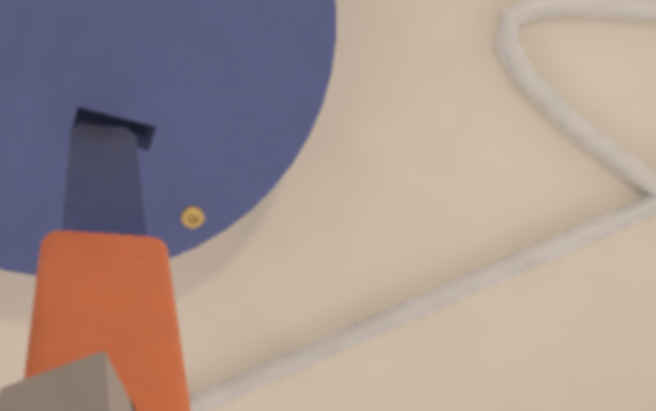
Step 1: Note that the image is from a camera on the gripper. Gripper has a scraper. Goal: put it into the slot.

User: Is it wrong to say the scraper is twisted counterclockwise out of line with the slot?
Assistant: No
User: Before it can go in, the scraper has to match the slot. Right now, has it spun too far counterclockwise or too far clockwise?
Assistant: counterclockwise
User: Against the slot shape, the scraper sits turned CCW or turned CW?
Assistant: CCW
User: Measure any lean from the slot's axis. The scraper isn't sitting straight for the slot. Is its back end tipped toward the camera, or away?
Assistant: Toward
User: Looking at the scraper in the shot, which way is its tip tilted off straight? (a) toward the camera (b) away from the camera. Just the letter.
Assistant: b
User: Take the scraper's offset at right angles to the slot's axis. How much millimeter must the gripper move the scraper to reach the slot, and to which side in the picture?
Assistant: 2.3 mm to the right
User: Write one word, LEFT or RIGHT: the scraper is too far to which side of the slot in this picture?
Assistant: LEFT
